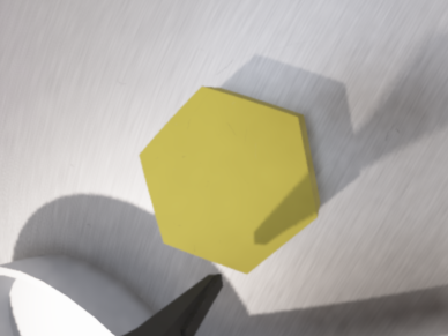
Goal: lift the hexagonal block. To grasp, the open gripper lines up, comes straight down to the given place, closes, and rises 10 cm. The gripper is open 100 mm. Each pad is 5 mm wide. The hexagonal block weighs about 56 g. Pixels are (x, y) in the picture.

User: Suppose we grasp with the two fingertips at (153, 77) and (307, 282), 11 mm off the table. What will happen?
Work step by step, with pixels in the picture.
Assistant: Way in: clear.
The fingers overlap it by 8 mm from their tips.
Width at the pads: 61 mm
Once gripped, the pads press on it about 5° from head-on.
Weight: about 56 g
Center of mass: (230, 178), 2 mm horizontally from the middle of where it's gripped
The pads can hold that.
Answer: It's held firmly, and lifts cleanly.
